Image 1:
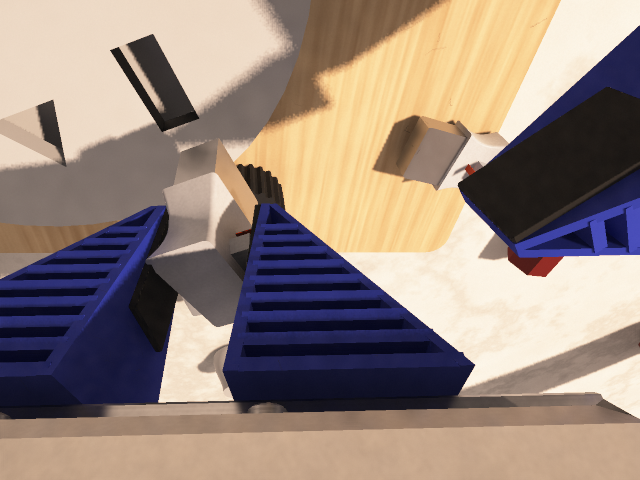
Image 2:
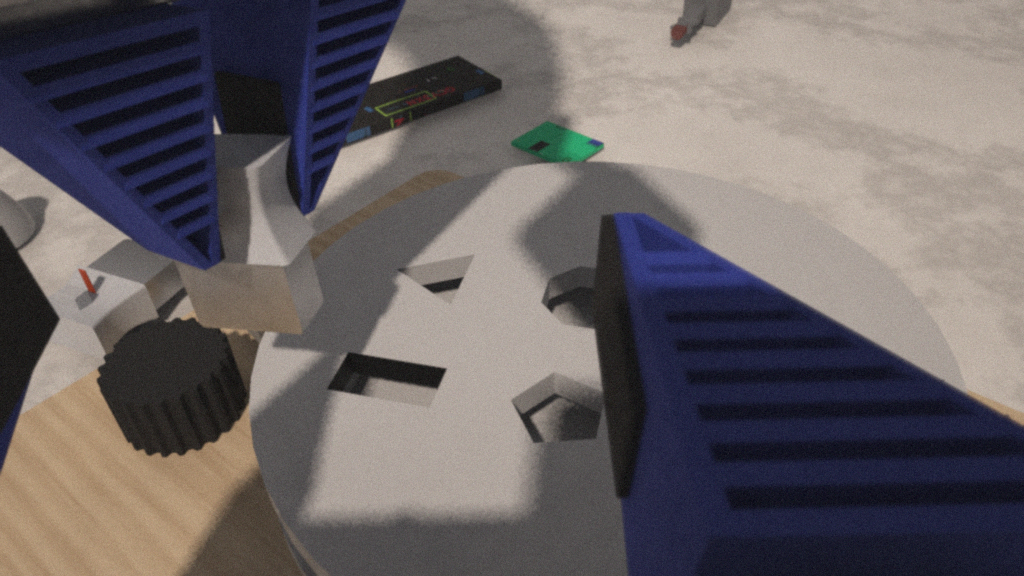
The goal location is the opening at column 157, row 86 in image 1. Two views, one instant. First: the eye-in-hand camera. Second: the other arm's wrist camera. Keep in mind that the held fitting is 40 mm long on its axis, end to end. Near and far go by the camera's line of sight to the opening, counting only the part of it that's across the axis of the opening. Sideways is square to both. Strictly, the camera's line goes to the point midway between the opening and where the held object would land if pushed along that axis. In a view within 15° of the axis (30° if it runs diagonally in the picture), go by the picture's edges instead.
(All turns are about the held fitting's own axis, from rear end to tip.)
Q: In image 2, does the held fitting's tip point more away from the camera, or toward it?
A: away

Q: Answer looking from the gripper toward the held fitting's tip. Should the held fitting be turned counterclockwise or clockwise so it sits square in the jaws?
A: clockwise
